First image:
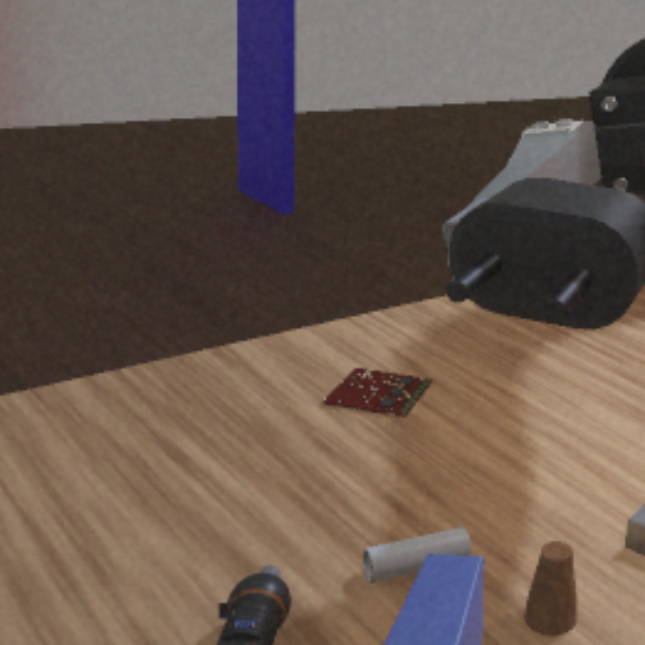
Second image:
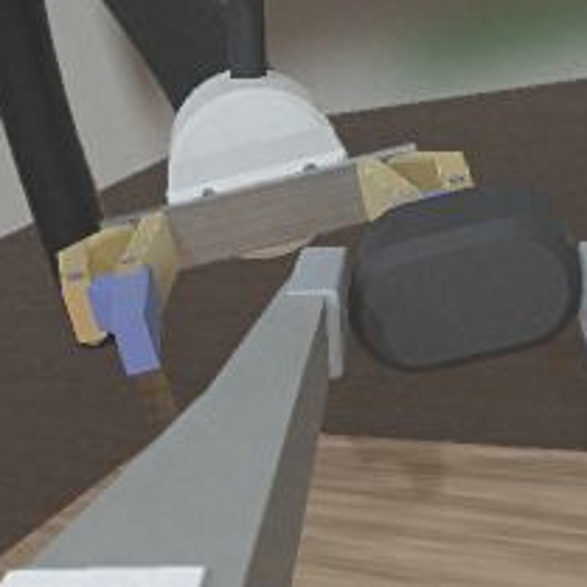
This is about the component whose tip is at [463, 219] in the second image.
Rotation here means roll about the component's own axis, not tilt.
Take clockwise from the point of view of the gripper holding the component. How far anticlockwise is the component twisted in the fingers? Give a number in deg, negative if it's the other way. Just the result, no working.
13.6
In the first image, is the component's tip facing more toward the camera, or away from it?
Toward
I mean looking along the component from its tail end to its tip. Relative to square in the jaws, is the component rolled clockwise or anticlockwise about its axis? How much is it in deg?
Anticlockwise, 13.6°
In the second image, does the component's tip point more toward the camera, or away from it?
Away
